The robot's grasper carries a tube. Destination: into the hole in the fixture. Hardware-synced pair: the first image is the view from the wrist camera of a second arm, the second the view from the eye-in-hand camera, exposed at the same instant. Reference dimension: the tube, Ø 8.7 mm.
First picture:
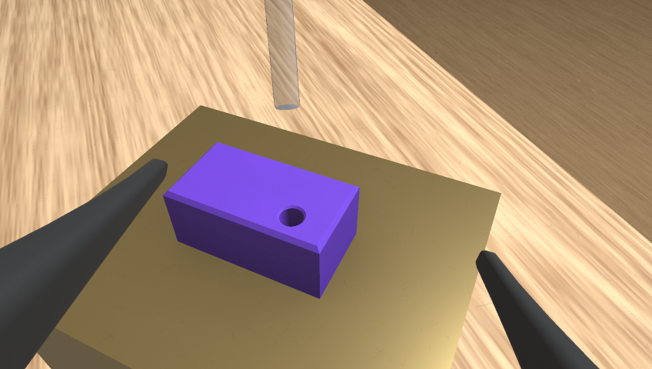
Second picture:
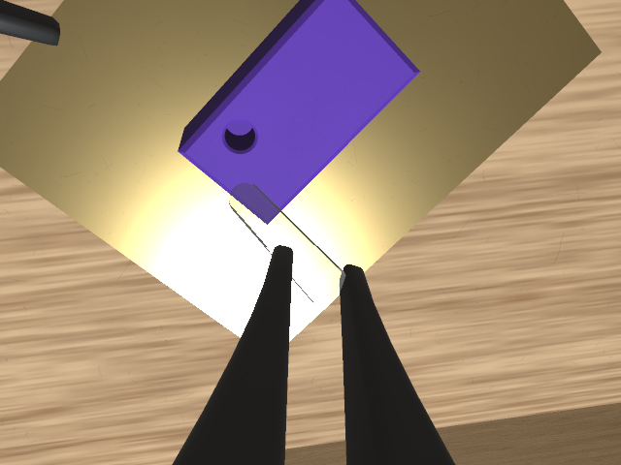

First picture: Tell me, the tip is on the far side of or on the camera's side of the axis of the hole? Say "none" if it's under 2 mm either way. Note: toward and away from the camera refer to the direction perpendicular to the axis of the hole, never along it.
none
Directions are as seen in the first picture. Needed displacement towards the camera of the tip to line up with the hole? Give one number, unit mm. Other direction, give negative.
1
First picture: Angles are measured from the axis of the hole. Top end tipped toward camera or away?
away
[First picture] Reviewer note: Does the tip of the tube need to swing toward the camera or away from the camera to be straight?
The tip needs to swing 20.5° away from the camera.
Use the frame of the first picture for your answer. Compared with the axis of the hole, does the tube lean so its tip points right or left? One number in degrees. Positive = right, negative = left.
1.1
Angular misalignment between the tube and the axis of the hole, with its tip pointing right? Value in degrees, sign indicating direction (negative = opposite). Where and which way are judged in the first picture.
1.1
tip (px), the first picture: (287, 107)
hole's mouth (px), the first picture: (291, 215)
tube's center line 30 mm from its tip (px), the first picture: (279, 13)
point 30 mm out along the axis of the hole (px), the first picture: (287, 160)
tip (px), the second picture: (243, 197)
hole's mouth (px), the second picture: (240, 136)
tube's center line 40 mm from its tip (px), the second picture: (314, 272)
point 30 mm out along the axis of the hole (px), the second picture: (241, 164)
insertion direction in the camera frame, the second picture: [-0.12, -0.42, 0.90]
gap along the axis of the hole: 53 mm
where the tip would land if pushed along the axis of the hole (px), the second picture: (240, 140)
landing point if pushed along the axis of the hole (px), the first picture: (293, 214)
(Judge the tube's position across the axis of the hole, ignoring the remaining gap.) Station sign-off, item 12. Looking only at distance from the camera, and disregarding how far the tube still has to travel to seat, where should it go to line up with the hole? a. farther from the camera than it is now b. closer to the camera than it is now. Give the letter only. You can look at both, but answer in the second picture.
b
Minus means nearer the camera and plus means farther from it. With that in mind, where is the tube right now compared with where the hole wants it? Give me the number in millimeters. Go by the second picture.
+1 mm
